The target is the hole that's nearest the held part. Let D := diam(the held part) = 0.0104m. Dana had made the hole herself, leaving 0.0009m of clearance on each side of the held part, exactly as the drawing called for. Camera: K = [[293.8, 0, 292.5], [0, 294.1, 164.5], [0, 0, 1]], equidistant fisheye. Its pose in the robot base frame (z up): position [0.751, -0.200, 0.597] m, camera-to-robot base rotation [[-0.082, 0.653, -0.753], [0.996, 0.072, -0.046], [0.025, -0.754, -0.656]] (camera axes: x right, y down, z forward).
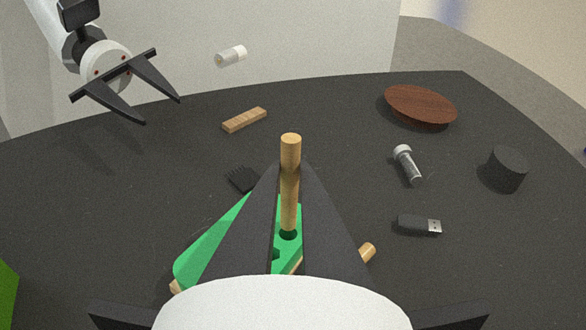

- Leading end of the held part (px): (288, 224)
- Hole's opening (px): (288, 233)
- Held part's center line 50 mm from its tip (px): (290, 162)
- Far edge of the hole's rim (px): (288, 226)
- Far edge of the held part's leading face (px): (288, 218)
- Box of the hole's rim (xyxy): [278, 226, 297, 240]
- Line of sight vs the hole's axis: 40°
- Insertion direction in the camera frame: [-0.06, 0.79, 0.60]
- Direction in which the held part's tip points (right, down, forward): [-0.03, 0.80, 0.61]
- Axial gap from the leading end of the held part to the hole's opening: 0.0032 m
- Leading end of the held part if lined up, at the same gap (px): (288, 230)
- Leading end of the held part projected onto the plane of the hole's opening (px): (287, 227)
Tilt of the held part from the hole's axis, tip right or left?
Right
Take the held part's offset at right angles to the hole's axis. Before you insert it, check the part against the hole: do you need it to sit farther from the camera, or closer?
Closer
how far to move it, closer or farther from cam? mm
closer, 4.6 mm
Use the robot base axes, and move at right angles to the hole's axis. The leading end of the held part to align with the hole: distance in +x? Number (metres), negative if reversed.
0.0046
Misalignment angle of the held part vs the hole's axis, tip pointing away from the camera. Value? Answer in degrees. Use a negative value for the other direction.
0
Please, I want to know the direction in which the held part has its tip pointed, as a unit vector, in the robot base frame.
[0.07, 0.00, -1.00]
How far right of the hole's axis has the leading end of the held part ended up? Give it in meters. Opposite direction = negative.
-0.0004
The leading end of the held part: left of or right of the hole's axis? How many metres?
Left, 0.0004 m
